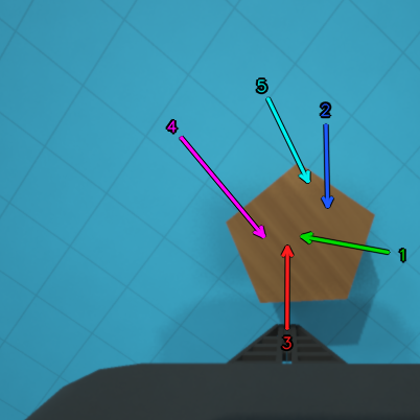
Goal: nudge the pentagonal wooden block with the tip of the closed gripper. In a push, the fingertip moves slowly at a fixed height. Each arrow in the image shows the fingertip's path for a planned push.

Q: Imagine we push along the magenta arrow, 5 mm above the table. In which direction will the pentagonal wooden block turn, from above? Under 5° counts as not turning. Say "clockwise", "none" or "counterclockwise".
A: counterclockwise
